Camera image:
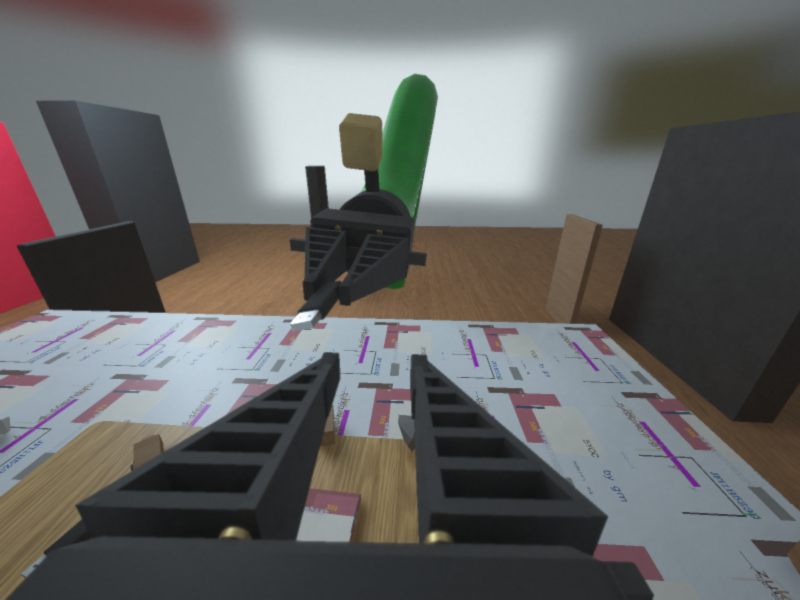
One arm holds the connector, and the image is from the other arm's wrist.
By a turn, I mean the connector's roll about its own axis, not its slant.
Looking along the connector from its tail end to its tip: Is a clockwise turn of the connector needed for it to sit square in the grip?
No
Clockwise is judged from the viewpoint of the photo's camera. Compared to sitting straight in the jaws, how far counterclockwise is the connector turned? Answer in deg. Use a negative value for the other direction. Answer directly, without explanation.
18.6
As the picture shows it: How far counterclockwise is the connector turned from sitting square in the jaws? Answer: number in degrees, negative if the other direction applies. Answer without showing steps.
18.6
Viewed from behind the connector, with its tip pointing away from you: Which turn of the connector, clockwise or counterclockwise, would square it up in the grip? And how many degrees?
Counterclockwise, 18.6°
